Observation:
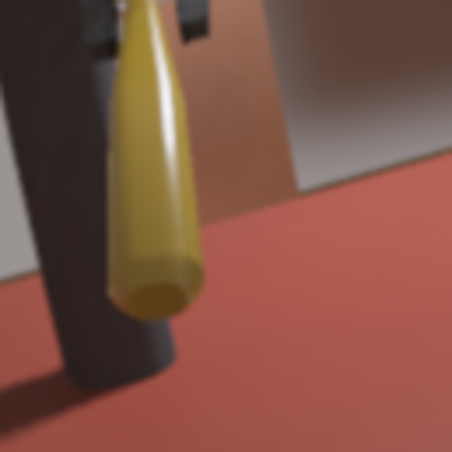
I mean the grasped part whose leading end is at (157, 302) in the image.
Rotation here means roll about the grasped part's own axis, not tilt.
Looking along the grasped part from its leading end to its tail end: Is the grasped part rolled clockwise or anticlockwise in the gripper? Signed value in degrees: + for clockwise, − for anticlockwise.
3
